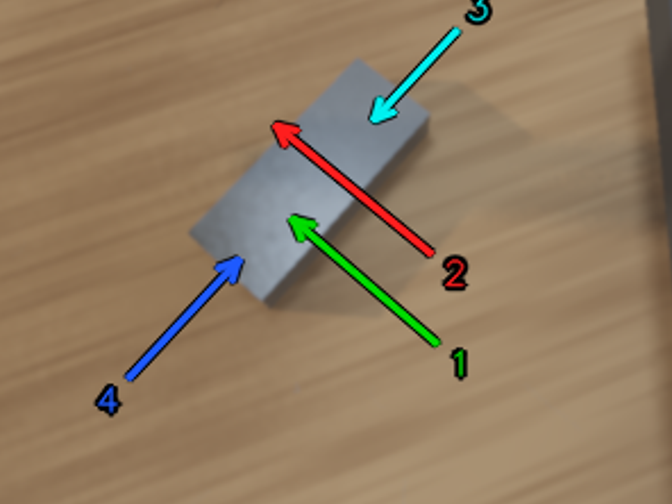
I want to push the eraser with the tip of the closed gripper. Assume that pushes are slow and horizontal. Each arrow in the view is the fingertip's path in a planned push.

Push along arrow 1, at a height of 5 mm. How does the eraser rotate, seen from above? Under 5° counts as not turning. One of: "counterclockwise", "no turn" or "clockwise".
clockwise
